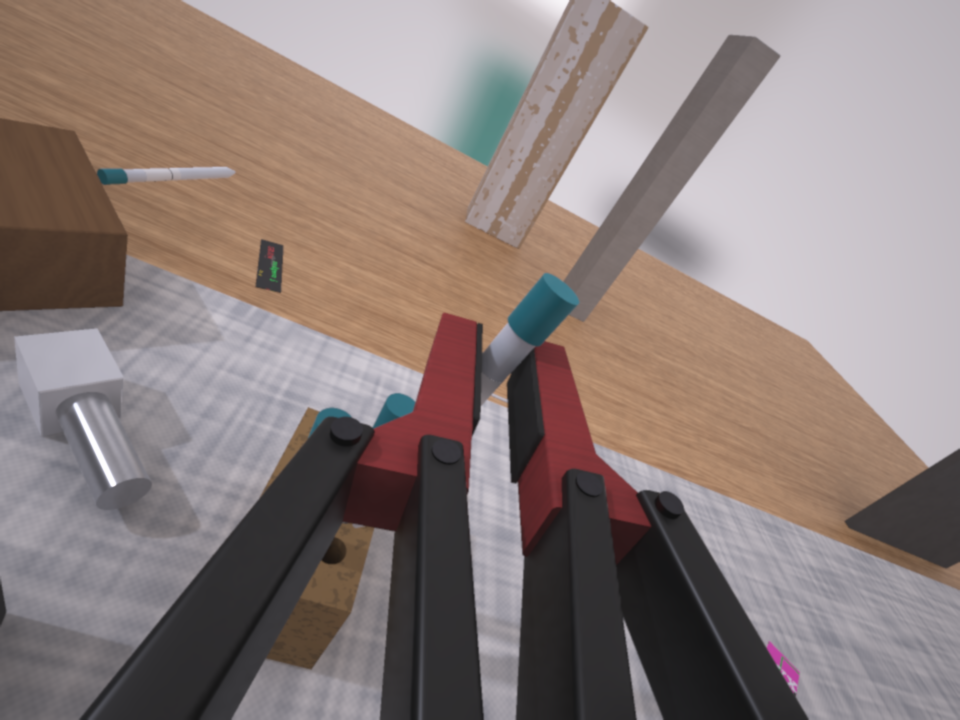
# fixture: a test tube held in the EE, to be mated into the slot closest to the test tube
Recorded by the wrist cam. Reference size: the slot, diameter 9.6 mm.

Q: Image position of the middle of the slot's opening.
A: (331, 550)
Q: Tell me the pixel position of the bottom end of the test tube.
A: (355, 524)
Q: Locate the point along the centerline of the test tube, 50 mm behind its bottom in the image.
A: (437, 430)
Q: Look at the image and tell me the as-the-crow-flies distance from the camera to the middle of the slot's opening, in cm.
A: 17.4 cm
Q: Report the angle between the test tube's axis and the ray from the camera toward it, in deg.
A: 37°
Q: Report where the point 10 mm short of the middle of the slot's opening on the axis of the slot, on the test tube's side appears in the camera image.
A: (340, 534)
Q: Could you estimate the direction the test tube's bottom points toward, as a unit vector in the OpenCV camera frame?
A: [-0.57, 0.66, 0.49]
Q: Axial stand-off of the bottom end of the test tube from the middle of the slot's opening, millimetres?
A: 14 mm
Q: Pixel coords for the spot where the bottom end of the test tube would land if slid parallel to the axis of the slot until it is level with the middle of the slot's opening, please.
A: (342, 547)
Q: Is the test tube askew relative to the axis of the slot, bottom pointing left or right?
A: left
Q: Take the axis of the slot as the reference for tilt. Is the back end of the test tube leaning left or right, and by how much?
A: Right, 7°
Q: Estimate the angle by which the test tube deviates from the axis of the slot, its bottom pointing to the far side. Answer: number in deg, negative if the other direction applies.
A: -2
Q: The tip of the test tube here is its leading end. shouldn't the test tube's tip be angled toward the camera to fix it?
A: no
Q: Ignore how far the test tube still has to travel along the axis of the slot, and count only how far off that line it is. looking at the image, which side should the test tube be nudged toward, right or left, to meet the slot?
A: left
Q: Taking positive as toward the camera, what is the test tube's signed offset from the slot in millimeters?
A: -3 mm
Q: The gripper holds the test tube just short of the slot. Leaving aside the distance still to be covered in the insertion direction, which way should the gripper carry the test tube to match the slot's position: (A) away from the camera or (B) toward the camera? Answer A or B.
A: B
